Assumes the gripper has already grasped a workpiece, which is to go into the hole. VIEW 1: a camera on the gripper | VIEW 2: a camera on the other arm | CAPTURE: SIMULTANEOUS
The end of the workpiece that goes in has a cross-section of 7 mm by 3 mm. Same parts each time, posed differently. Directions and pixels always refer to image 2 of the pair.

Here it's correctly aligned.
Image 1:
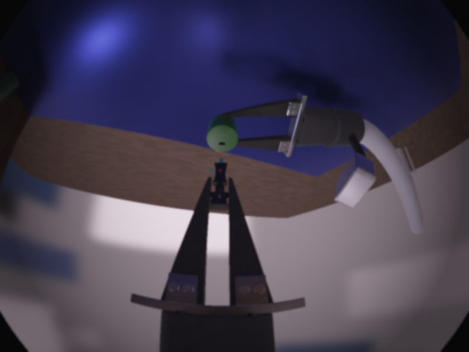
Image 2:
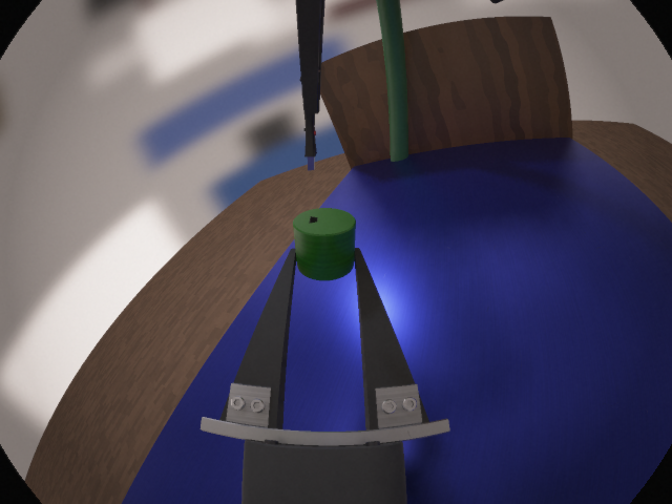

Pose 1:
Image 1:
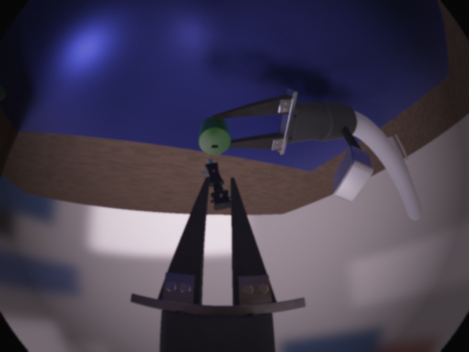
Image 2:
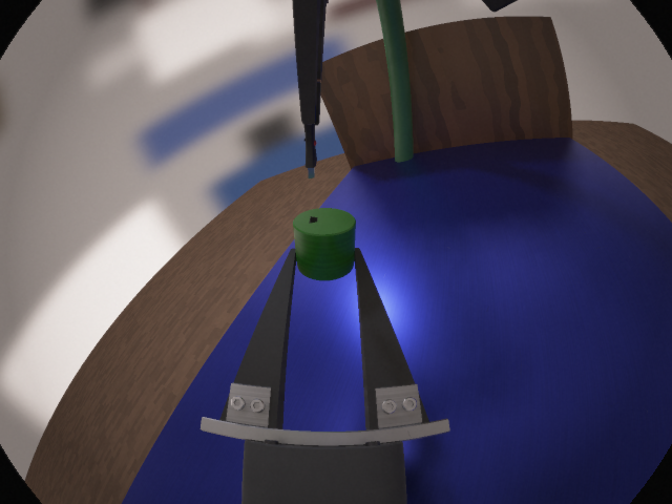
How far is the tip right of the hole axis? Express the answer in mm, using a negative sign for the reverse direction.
0.1
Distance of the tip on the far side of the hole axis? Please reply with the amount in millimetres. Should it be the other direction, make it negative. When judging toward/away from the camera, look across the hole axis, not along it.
4.8
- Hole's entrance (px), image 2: (313, 219)
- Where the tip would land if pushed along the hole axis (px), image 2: (313, 216)
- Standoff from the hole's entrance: 23.2 mm

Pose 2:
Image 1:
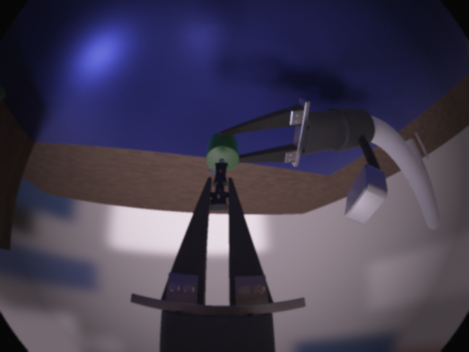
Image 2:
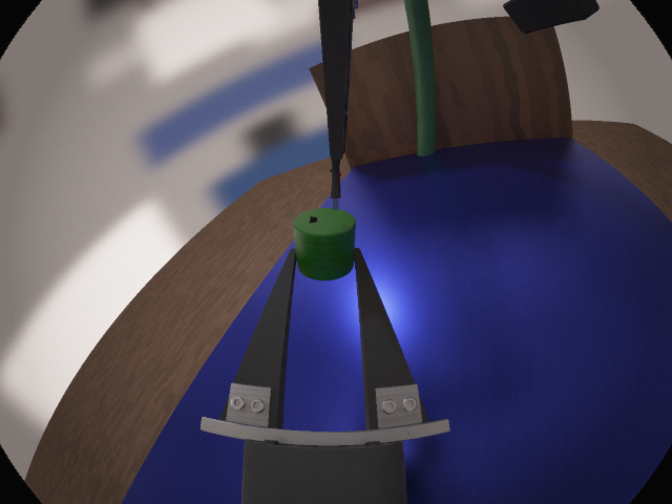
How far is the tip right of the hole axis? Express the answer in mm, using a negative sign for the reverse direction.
12.1
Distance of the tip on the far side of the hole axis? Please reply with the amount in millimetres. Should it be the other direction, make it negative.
-0.8
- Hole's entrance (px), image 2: (313, 219)
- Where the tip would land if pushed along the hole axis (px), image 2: (335, 219)
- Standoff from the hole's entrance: 7.1 mm

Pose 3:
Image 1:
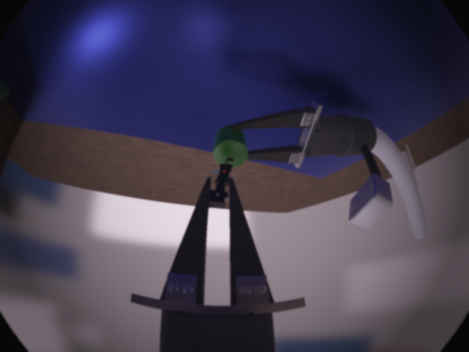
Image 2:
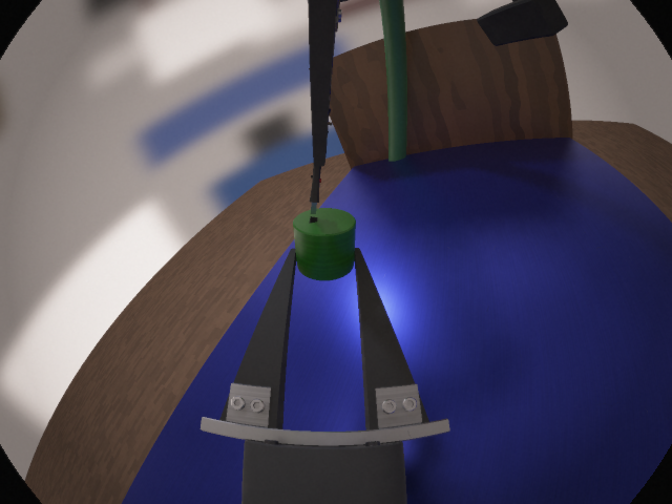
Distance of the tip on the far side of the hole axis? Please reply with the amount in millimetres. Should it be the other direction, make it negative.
2.8
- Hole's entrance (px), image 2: (313, 219)
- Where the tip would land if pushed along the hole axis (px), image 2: (313, 217)
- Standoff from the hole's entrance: 2.8 mm

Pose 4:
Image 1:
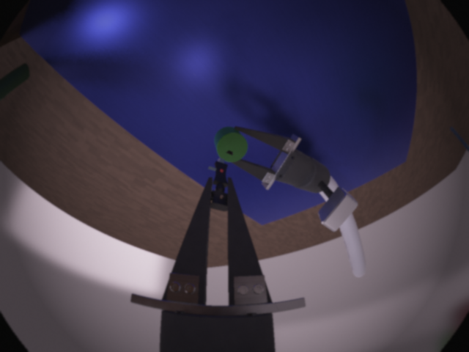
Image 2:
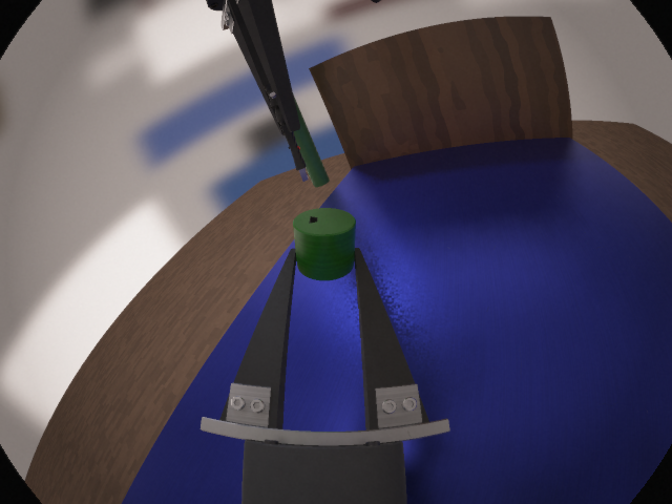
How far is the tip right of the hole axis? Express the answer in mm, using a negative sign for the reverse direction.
-3.2
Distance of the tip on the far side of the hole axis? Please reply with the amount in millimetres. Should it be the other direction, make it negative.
11.8
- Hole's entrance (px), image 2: (313, 219)
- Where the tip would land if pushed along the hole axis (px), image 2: (307, 211)
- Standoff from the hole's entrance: 19.4 mm

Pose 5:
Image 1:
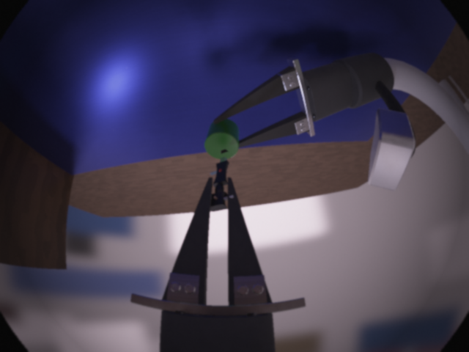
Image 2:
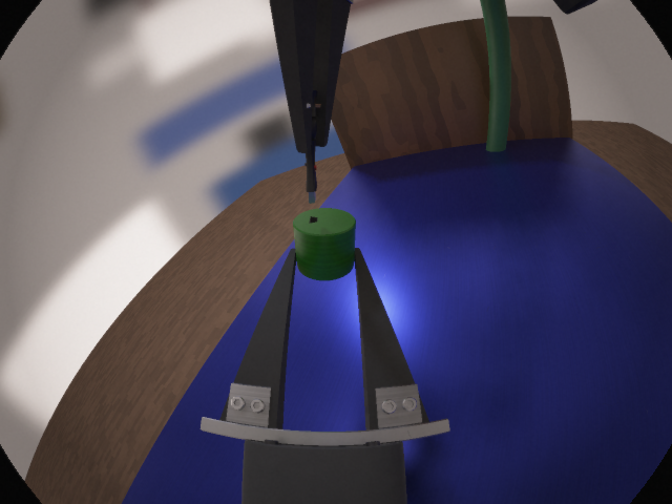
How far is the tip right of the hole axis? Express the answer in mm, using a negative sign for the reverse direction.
-0.2
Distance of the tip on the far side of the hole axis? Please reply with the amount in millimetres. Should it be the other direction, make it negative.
-0.2
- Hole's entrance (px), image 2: (313, 219)
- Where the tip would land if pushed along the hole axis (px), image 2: (313, 219)
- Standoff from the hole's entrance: 10.9 mm
